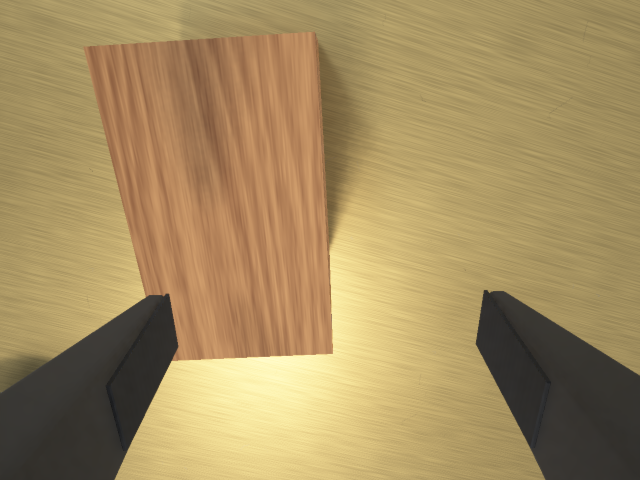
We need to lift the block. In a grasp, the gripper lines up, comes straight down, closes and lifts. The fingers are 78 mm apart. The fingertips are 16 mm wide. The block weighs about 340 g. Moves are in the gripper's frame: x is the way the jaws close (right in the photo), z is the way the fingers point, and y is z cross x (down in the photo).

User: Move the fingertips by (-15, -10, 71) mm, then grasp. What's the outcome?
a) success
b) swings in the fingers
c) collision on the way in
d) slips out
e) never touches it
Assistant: c
